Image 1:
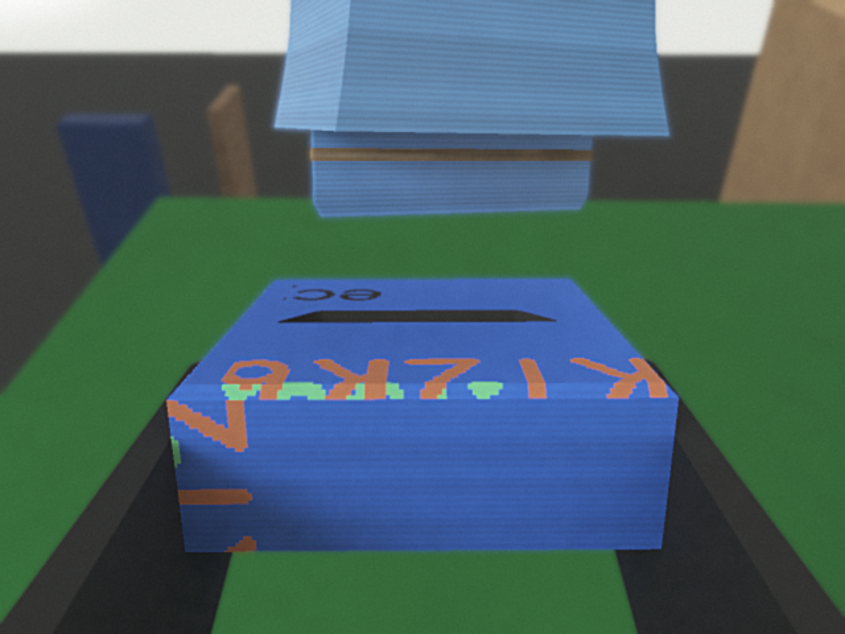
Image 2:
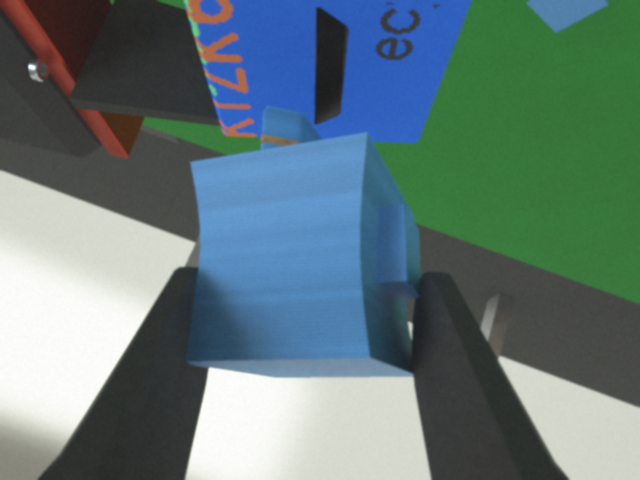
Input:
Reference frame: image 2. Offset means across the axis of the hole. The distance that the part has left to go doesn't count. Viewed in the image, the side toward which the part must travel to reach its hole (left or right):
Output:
Right
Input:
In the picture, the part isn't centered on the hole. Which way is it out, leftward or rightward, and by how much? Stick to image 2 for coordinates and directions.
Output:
Leftward, 2.0 mm
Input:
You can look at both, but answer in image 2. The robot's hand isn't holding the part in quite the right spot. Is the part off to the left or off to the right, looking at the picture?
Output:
It's off to the left.
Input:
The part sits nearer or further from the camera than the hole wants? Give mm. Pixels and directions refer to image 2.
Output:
Further, 3.7 mm.
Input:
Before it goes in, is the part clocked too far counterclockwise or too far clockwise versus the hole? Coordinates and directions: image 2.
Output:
counterclockwise
